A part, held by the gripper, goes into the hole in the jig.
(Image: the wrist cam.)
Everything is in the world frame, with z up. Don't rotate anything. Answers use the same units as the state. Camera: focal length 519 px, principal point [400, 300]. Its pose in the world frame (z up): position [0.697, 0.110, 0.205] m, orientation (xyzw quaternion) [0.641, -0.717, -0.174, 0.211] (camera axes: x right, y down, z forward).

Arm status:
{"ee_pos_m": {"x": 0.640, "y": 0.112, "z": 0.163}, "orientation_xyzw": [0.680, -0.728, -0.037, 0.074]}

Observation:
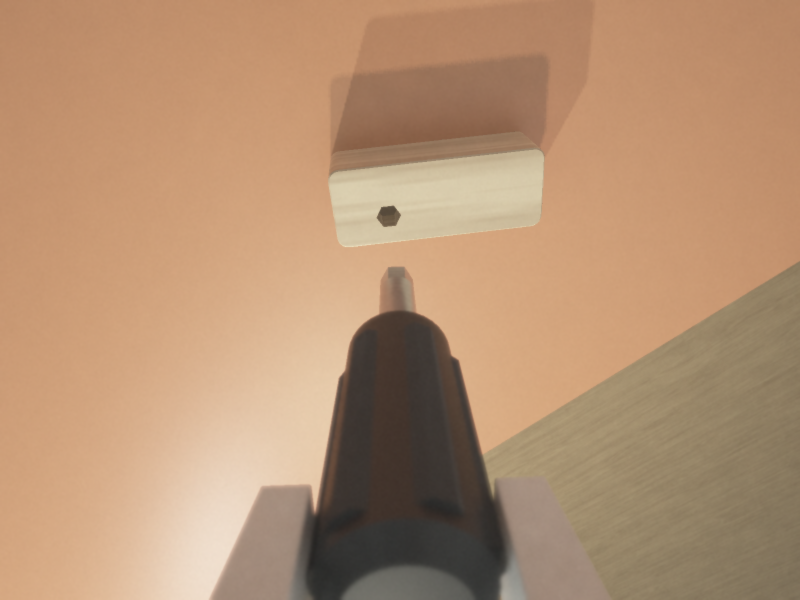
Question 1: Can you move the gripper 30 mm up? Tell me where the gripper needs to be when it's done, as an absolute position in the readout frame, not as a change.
{"x": 0.640, "y": 0.112, "z": 0.193}
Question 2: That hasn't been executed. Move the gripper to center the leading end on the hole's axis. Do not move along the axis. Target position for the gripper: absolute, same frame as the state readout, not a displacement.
{"x": 0.636, "y": 0.111, "z": 0.163}
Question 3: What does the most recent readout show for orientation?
[0.680, -0.728, -0.037, 0.074]
